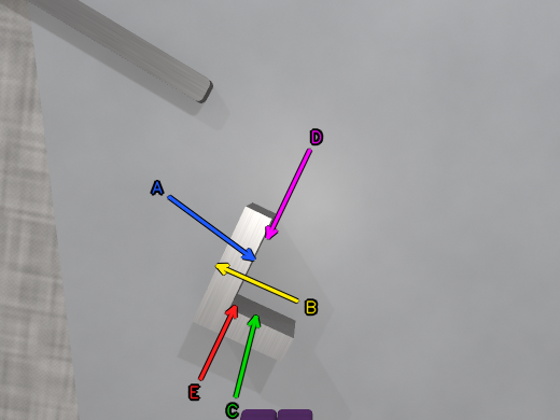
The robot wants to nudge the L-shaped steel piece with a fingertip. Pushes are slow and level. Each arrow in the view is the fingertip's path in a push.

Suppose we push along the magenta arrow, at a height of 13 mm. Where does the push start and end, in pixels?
From (309, 150) to (268, 237)

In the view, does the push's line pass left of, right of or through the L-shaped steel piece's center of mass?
Through it

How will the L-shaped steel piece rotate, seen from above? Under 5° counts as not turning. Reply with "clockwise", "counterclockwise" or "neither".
neither
